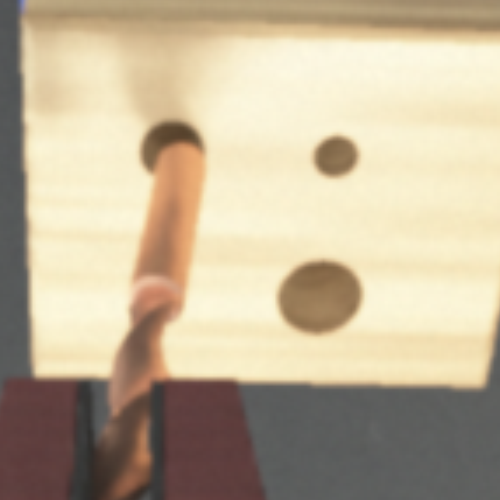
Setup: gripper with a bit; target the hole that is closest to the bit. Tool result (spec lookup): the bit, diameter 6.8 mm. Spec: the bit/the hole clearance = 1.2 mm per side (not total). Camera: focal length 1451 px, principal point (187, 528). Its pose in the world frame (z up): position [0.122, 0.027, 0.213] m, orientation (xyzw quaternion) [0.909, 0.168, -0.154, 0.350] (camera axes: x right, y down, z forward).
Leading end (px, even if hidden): (182, 165)
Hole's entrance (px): (172, 151)
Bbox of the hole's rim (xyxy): [139, 120, 205, 182]
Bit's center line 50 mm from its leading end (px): (142, 372)
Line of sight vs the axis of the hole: 26°
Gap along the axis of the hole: 4.9 mm
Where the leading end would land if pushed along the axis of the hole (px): (182, 148)
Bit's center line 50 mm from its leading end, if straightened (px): (187, 376)
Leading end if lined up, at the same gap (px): (172, 168)

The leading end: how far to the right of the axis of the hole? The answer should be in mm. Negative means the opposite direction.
1.3

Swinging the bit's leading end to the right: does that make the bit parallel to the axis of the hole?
No

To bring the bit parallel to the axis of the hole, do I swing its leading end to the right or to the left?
Left

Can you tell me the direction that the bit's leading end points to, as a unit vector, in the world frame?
[-0.31, -0.06, -0.95]

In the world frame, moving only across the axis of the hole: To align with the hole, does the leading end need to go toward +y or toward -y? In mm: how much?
-y, 0.7 mm

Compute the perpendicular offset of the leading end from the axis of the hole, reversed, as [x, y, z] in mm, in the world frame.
[-1.1, -0.7, 0.5]

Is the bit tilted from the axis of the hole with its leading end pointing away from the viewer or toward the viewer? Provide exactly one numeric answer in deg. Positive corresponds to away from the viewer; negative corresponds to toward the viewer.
1

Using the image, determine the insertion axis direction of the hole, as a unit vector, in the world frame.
[-0.40, -0.07, -0.91]
